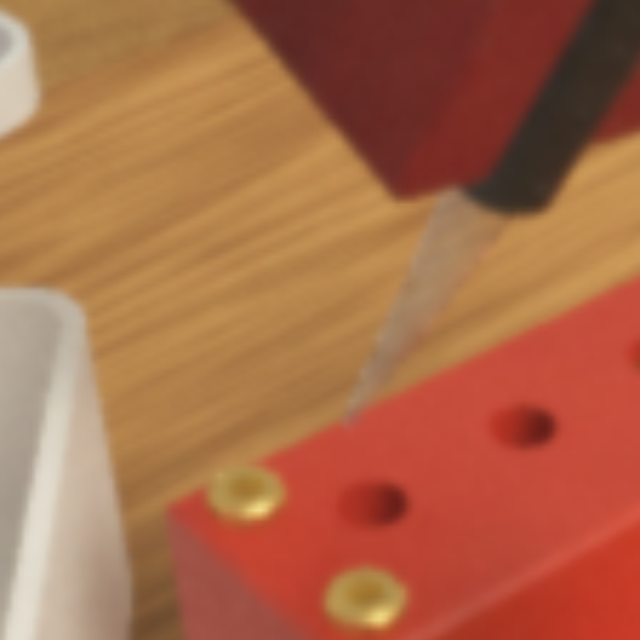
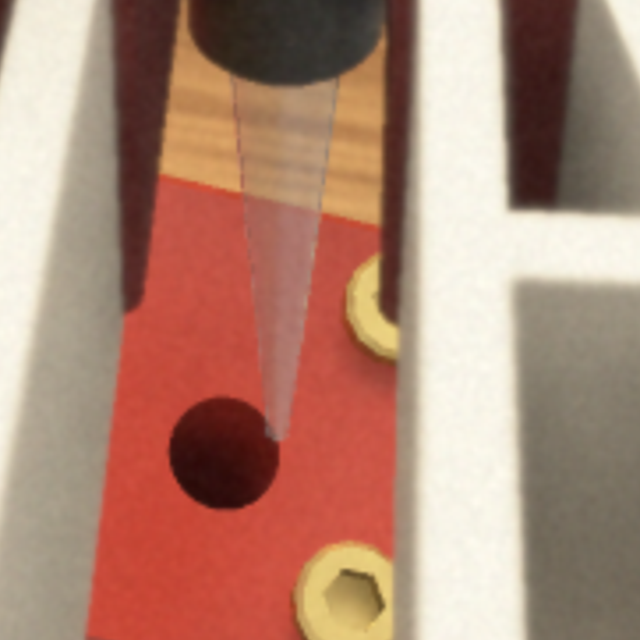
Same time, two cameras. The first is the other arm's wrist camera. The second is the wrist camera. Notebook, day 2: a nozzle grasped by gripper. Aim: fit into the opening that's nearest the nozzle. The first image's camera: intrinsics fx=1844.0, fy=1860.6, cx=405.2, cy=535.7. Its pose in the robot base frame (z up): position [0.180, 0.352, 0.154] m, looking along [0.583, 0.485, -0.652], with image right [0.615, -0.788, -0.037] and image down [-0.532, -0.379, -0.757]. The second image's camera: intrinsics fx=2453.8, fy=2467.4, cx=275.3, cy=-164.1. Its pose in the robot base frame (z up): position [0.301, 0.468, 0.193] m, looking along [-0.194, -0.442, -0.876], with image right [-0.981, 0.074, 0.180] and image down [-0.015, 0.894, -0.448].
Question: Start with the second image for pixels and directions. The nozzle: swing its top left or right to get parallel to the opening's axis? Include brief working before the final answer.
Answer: Bottom at (277, 432)
20 mm back along its center line: (282, 174)
If it were straight, that would be at (352, 334)
The difference has a component of 59.5 px left
At about 19.83 px/mm, that's 59.5 / 19.83 = 3.0 mm
Its top leans asin(3.0 / 20) = 9° that way, so its bottom points right
=> right

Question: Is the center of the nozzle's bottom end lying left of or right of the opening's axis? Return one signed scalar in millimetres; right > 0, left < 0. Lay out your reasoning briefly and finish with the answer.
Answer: Bottom at (277, 432), opening at (224, 453)
Gap along the axis ≈ 9.3 mm
Pushed straight in, it lands at (249, 470)
Its miss has a component of 25.1 px right
Scale that way ≈ 16.74 px/mm
Offset = 25.1 / 16.74 = 1.5 mm
=> +1.5

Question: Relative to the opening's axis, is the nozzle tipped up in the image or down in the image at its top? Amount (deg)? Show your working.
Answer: Bottom at (277, 432)
20 mm back along its center line: (282, 174)
If it were straight, that would be at (352, 334)
The difference has a component of 170.1 px up in the image
At about 19.63 px/mm, that's 170.1 / 19.63 = 8.7 mm
Its top leans asin(8.7 / 20) = 26° that way, so its bottom points down in the image
=> up, 26°

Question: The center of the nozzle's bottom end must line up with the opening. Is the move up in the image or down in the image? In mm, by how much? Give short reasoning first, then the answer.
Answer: Bottom at (277, 432), opening at (224, 453)
Gap along the axis ≈ 9.3 mm
Pushed straight in, it lands at (249, 470)
Its miss has a component of 16.0 px down in the image
Scale that way ≈ 17.15 px/mm
Offset = 16.0 / 17.15 = 0.9 mm
=> up, 0.9 mm

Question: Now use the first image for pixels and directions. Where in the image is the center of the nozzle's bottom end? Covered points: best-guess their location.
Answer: (347, 424)

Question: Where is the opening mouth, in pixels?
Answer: (372, 504)

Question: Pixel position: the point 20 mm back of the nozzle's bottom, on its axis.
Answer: (441, 266)

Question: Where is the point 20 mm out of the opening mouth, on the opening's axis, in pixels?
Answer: (360, 315)

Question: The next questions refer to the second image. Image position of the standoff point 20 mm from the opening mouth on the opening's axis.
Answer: (286, 364)

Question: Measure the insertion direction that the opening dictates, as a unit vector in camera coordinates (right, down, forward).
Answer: [-0.18, 0.45, 0.88]

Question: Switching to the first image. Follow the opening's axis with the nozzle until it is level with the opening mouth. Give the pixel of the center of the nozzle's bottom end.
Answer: (353, 508)
